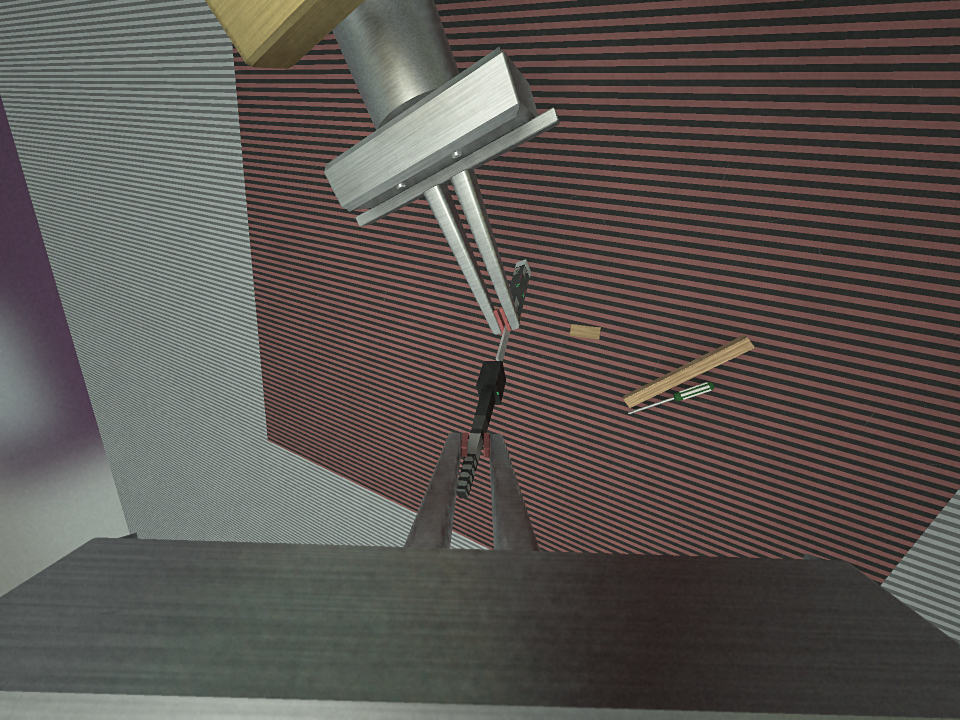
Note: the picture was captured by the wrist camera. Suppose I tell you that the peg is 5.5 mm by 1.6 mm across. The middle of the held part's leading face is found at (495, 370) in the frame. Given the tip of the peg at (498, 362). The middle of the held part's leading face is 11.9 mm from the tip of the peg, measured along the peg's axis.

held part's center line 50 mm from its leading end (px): (474, 447)
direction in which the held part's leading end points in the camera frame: [0.21, -0.64, 0.74]
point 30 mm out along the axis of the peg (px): (488, 400)
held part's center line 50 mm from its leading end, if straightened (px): (474, 447)
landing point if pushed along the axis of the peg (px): (498, 357)

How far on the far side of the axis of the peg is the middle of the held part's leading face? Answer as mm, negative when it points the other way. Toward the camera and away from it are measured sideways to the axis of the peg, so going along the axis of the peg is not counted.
-4.0

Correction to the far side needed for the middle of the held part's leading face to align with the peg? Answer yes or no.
yes

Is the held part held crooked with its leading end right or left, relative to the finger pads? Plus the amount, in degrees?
right, 11°

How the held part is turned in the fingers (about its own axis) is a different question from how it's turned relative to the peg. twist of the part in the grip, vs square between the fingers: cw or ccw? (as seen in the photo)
ccw

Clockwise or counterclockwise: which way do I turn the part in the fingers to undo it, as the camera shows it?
clockwise

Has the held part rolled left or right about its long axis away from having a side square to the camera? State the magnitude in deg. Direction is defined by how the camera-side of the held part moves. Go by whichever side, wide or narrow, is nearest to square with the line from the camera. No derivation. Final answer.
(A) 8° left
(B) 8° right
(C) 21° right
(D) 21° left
D

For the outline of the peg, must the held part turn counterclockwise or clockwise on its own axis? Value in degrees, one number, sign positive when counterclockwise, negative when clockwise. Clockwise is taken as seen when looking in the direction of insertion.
13

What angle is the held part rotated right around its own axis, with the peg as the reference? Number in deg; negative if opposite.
13
